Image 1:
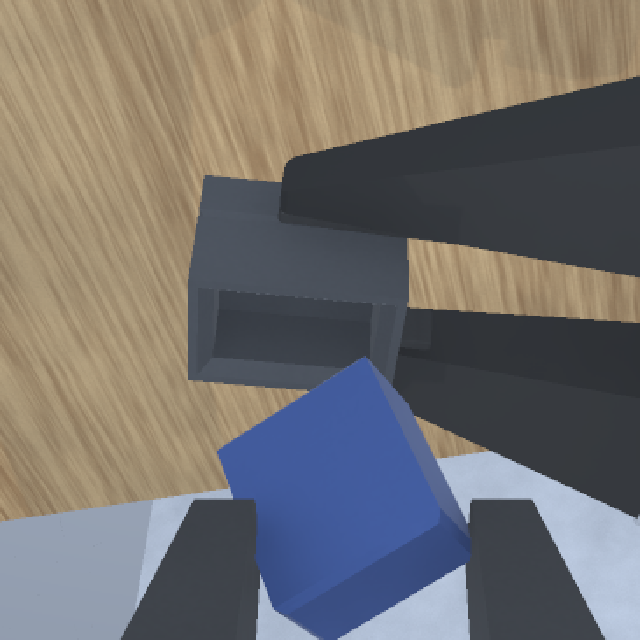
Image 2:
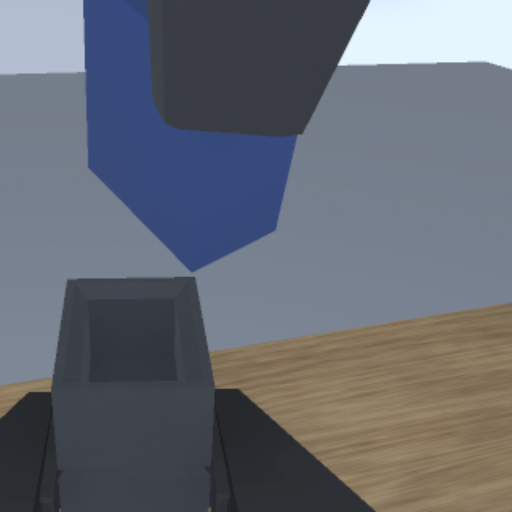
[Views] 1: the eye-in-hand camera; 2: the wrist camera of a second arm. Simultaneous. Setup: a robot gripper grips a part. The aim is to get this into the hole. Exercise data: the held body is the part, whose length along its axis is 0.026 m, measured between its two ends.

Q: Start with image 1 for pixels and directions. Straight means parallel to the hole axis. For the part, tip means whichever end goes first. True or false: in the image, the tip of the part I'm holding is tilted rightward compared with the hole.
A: False
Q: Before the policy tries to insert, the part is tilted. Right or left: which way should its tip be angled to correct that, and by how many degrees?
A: Right, 20 degrees
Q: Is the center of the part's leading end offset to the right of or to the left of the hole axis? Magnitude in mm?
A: right, 3 mm
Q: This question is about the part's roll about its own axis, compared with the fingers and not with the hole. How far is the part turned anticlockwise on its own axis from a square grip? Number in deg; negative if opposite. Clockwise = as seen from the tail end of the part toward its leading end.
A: 27
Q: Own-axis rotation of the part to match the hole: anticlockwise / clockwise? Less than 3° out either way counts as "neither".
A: clockwise
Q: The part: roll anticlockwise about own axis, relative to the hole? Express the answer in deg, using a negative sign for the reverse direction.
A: 34
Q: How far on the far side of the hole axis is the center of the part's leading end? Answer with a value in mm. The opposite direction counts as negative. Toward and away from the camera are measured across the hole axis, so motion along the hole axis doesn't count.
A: -6
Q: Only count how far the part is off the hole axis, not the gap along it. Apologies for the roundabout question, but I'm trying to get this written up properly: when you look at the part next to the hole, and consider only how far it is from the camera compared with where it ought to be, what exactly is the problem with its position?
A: It's too close to the camera
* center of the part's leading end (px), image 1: [311, 421]
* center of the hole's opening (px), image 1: [294, 341]
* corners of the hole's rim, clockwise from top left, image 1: [212, 299], [381, 314], [369, 380], [211, 367]
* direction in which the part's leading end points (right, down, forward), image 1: [-0.34, -0.73, 0.60]
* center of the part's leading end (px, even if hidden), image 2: [178, 203]
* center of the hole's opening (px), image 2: [132, 326]
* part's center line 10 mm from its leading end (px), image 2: [183, 139]
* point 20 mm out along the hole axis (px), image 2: [129, 193]
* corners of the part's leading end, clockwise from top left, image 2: [98, 174], [165, 147], [262, 234], [192, 270]
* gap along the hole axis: 20 mm
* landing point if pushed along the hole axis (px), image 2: [175, 336]
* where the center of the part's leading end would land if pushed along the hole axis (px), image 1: [317, 313]
